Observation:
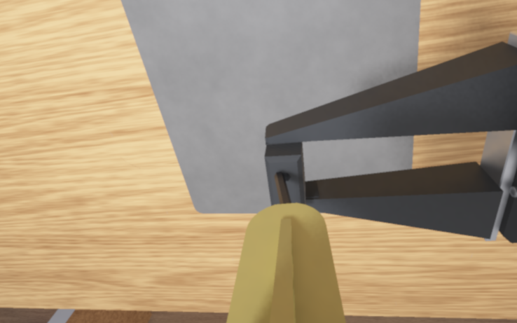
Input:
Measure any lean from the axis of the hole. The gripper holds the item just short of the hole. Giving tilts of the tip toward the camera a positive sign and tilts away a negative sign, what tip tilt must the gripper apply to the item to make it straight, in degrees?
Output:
+5.6°
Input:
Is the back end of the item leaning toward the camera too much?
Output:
Yes
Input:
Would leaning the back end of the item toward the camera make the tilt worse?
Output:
Yes
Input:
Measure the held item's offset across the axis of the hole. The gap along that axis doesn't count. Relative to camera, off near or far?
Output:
Near
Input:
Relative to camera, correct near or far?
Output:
Far
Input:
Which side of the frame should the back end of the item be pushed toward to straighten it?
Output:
Left
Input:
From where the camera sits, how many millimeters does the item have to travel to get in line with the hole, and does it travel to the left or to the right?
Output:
2.5 mm, to the right
